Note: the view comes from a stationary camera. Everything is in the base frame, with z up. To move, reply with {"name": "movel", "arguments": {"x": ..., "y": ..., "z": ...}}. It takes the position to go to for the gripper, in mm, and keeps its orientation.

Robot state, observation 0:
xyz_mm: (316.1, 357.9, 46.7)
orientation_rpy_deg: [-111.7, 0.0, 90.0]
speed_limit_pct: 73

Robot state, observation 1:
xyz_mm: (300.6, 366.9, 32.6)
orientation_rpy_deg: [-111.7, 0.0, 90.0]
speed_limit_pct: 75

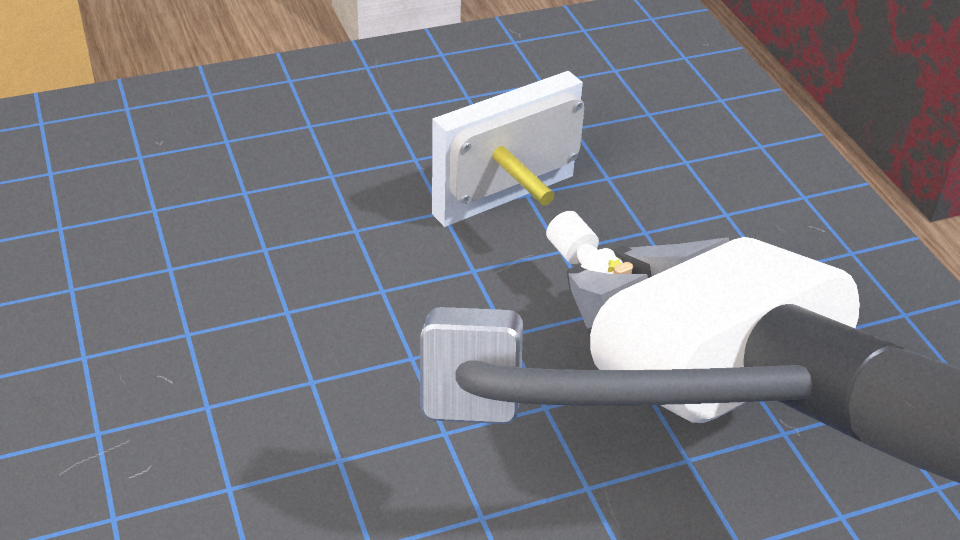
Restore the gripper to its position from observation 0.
{"name": "movel", "arguments": {"x": 316.1, "y": 357.9, "z": 46.7}}

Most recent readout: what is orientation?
[-111.7, 0.0, 90.0]
